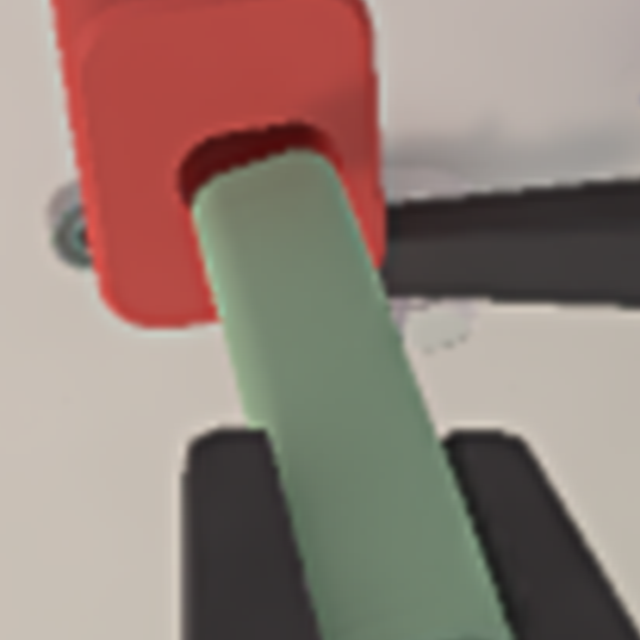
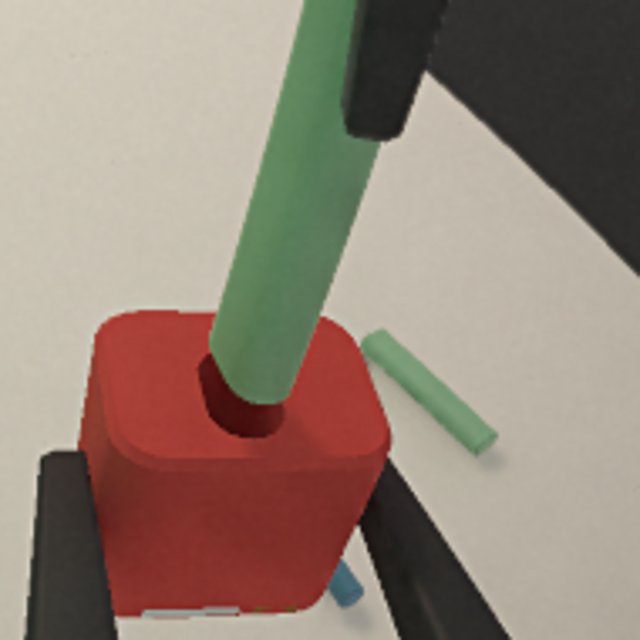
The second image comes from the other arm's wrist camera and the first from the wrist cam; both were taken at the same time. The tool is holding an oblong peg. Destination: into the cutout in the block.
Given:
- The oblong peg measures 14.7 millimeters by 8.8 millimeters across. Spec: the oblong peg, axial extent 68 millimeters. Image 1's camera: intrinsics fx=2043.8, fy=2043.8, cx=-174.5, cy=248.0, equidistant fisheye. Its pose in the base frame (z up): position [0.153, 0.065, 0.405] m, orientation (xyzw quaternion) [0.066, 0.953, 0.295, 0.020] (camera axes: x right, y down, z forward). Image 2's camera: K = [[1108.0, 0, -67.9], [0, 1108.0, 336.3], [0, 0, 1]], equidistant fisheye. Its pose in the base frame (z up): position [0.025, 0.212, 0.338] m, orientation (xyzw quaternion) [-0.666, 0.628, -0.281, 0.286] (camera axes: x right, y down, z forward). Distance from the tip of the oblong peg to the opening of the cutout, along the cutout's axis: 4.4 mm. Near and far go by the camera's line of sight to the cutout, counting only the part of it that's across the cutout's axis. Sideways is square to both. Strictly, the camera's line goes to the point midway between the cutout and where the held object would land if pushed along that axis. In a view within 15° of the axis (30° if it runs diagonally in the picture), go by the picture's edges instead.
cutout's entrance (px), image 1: (259, 173)
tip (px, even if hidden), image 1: (266, 197)
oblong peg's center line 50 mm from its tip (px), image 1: (370, 528)
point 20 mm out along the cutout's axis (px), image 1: (295, 292)
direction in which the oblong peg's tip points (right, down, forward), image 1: [0.02, -0.52, 0.85]
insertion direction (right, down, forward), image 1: [0.01, -0.57, 0.83]
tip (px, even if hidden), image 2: (248, 367)
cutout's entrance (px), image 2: (241, 392)
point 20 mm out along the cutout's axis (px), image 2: (274, 273)
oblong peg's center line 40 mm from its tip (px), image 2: (335, 97)
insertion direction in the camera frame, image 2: [-0.02, 0.74, 0.67]
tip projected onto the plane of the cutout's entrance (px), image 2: (241, 391)
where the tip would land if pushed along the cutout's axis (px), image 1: (258, 173)

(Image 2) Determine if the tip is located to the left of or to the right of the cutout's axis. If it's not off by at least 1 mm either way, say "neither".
neither

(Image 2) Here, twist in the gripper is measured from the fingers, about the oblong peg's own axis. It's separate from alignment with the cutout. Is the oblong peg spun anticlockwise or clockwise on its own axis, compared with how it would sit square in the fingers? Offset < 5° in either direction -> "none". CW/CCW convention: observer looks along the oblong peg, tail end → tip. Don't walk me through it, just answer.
anticlockwise

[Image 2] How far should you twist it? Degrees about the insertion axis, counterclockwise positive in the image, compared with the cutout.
-10

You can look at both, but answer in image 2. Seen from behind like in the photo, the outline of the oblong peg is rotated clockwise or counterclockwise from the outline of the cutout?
counterclockwise

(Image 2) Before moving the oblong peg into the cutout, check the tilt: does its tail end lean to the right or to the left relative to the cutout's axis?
right

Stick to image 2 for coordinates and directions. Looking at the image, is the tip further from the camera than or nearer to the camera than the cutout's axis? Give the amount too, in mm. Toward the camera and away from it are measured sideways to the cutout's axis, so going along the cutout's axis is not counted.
further, 0.1 mm

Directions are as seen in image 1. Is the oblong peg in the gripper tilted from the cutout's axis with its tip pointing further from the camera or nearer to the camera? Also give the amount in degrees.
further, 3°

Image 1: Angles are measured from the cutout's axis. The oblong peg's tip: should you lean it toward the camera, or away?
toward
